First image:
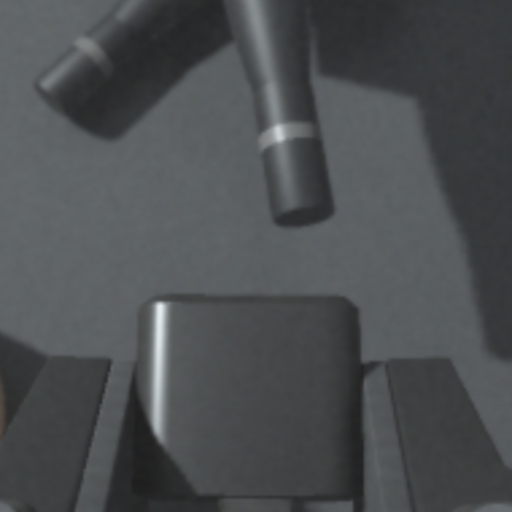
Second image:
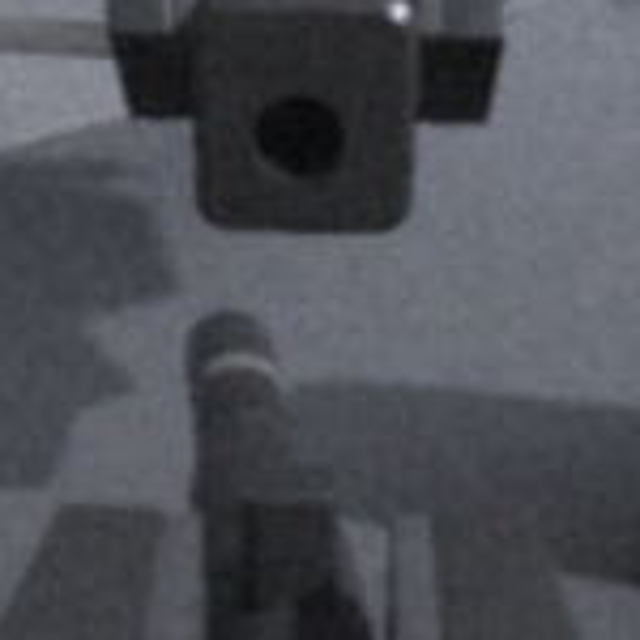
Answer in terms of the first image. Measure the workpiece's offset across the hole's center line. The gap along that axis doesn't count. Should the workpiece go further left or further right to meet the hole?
left
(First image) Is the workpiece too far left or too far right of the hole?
right
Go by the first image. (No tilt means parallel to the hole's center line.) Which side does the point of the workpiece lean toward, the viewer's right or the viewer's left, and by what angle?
The viewer's right, 9°
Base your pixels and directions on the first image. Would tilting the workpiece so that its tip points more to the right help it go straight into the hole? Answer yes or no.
no
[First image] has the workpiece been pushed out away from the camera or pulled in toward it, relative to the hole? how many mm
pushed out away from the camera, 13.4 mm
